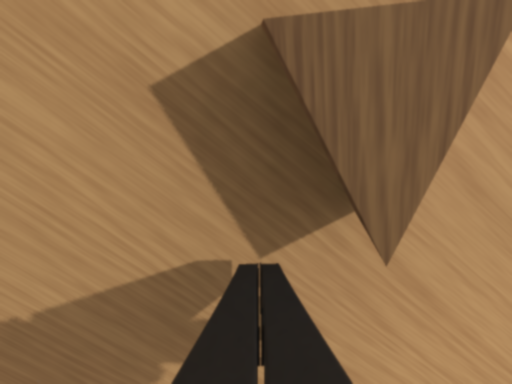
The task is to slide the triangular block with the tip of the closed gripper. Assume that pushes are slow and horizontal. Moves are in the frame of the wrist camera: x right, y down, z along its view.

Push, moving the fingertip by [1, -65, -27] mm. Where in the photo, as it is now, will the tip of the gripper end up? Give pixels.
[266, 23]

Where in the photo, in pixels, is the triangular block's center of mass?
[370, 97]

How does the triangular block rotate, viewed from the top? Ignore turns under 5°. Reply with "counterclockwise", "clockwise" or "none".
clockwise
